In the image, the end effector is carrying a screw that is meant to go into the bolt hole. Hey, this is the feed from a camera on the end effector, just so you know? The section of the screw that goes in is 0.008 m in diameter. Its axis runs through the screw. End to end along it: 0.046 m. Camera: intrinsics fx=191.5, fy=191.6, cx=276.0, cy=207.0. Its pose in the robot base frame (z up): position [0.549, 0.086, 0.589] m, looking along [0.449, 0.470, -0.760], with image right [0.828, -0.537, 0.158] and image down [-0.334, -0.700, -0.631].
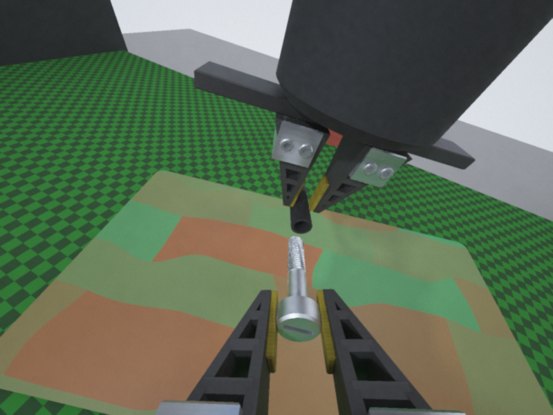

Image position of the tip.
[295, 241]
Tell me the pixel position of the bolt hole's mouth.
[301, 226]
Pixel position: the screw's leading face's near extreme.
[295, 235]
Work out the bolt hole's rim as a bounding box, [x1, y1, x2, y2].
[293, 221, 309, 232]
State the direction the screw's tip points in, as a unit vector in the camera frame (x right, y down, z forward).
[0.07, -0.47, 0.88]
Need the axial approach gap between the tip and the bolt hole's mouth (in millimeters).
11
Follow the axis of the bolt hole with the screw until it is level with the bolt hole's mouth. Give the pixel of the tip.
[294, 227]
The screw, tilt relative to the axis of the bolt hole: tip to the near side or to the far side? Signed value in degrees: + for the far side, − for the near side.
12.5
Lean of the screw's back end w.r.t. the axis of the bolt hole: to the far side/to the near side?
Near side
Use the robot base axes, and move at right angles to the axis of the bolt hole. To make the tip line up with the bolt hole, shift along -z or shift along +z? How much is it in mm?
1 mm +z
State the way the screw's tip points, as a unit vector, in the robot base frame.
[0.61, 0.71, -0.36]
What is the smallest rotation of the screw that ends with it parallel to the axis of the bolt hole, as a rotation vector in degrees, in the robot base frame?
[10, -6, 5]
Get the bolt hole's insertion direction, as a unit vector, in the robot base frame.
[0.57, 0.80, -0.17]
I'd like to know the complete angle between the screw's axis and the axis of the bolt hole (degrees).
12.6
